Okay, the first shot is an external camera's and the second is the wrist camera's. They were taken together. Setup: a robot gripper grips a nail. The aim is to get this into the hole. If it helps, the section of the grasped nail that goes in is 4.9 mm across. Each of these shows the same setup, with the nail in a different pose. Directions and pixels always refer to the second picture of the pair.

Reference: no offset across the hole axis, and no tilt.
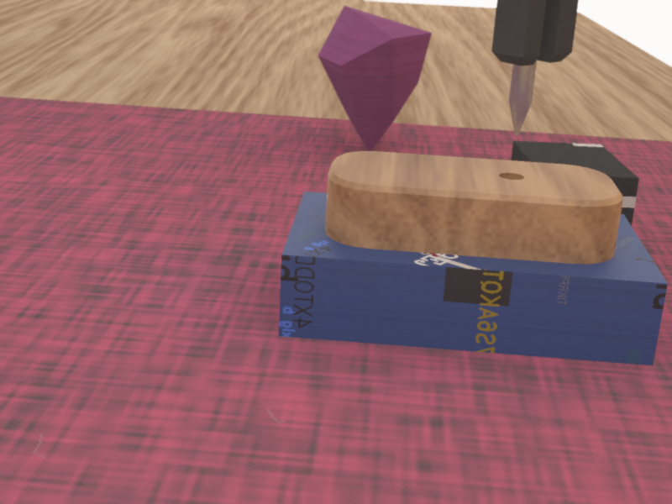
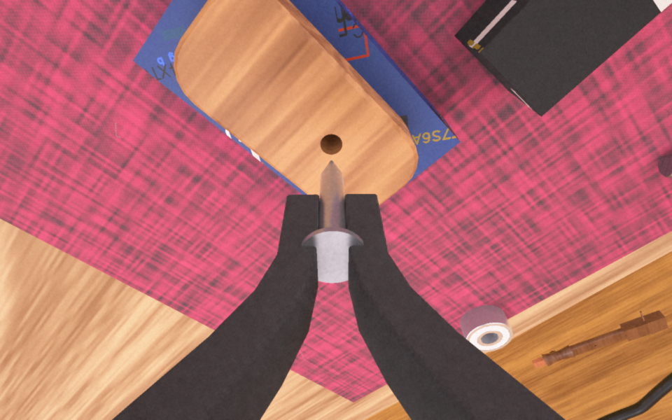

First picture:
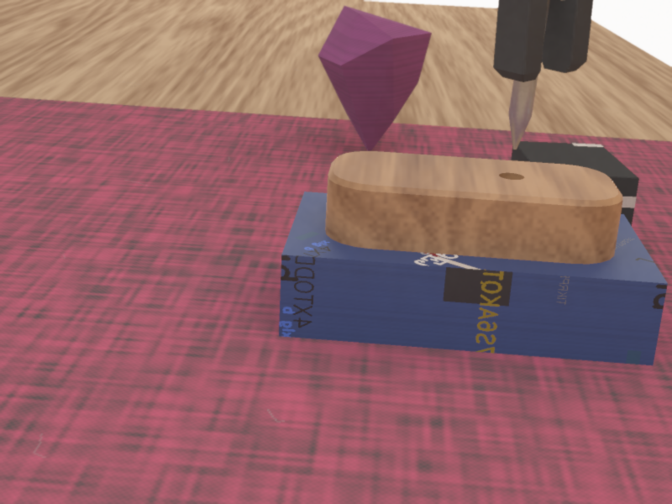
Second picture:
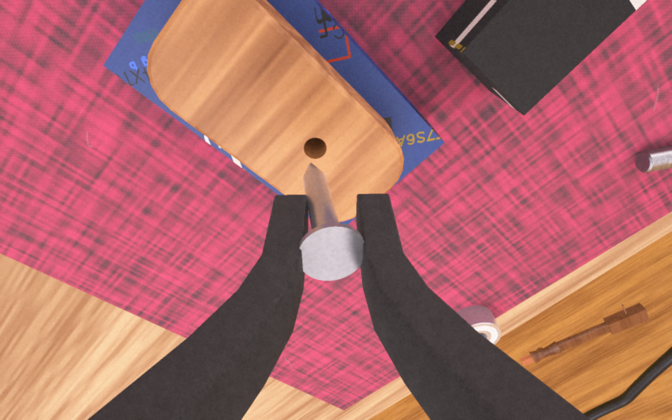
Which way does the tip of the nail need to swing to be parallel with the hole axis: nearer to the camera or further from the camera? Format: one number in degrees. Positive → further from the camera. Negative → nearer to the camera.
-1
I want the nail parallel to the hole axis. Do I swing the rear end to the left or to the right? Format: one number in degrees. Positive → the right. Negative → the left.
-5
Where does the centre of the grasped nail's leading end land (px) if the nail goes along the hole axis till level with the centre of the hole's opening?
(310, 152)

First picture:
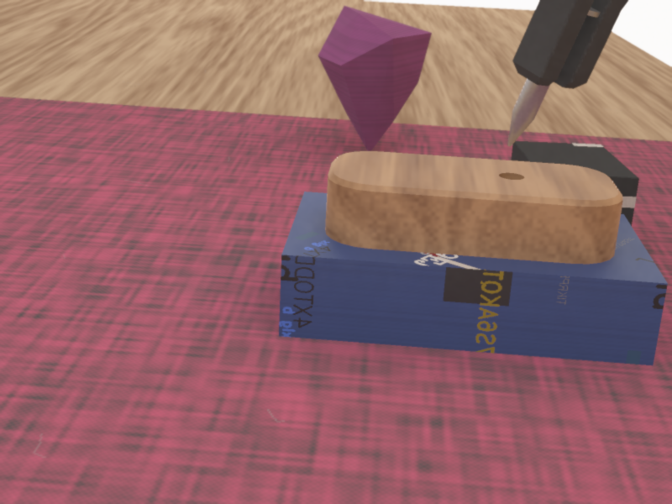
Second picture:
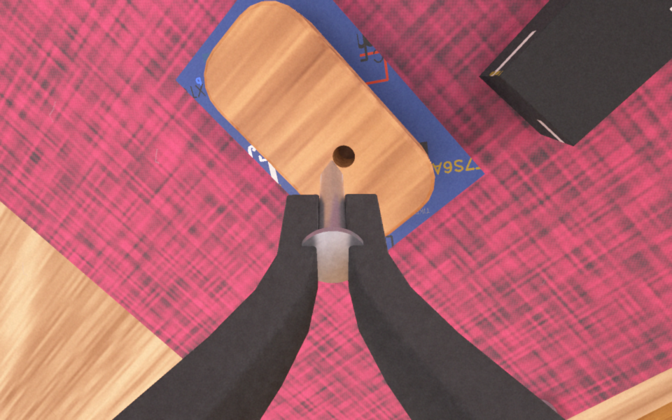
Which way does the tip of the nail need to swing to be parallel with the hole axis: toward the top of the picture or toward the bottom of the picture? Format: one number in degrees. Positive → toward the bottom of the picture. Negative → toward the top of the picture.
16
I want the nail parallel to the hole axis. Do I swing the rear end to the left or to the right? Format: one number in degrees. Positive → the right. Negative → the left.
-9
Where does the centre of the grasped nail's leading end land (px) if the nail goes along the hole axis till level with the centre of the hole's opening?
(335, 155)

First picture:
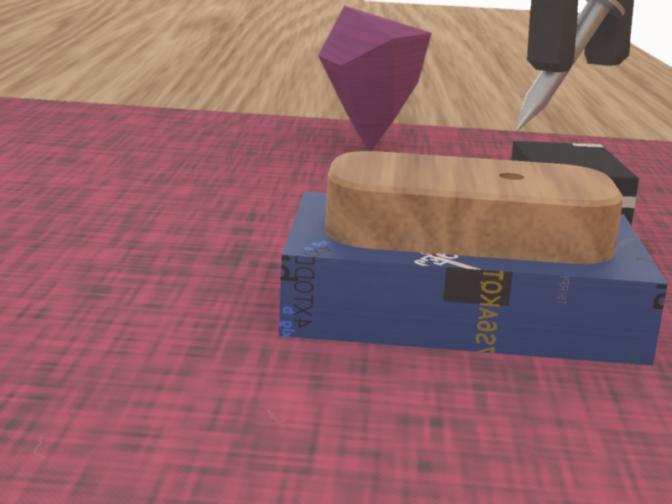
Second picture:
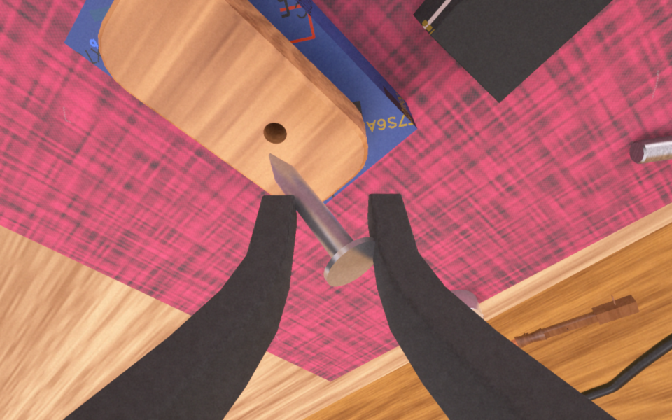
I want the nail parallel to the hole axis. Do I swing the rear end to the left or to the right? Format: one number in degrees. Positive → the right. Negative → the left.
-33
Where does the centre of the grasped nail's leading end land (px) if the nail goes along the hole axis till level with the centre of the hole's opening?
(275, 132)

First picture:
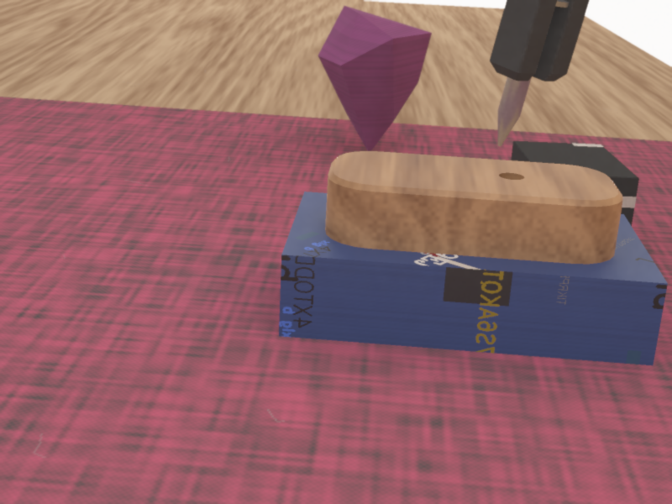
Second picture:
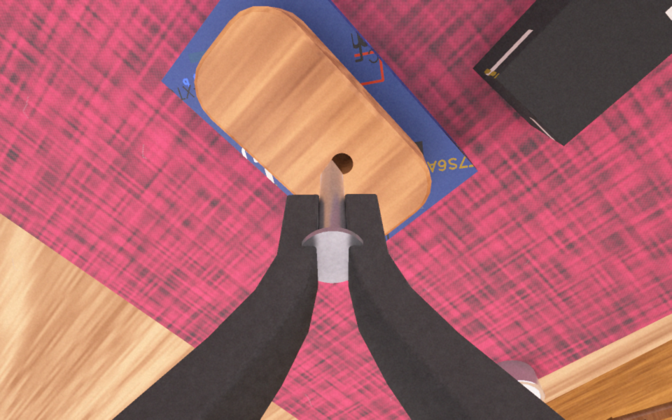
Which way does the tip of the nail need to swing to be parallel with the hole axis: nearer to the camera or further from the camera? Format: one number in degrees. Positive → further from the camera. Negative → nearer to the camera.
7
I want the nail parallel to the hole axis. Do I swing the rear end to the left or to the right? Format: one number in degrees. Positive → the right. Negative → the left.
-7
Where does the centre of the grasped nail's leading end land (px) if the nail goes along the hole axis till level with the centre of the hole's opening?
(333, 153)

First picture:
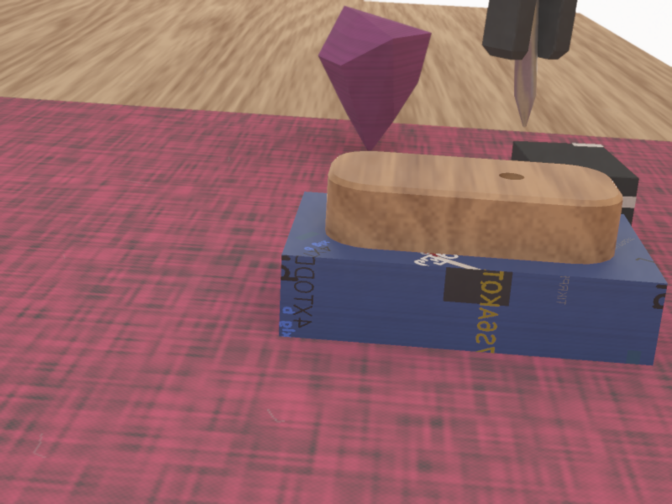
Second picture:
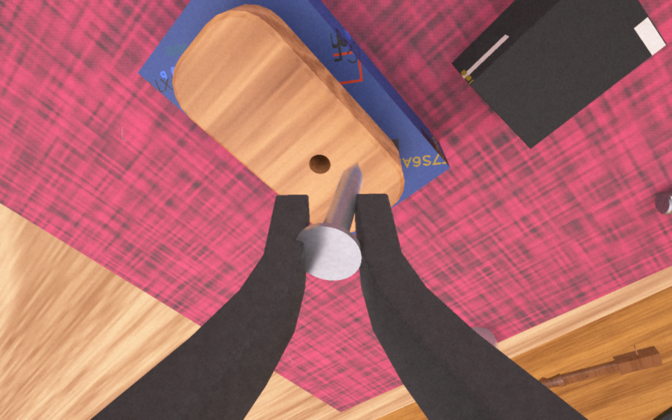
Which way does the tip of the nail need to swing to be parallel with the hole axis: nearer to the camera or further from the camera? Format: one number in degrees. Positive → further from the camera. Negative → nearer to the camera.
0
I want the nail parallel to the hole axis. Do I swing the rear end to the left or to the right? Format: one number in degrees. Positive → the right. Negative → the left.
8
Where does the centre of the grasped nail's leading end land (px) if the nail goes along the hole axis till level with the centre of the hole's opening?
(357, 147)
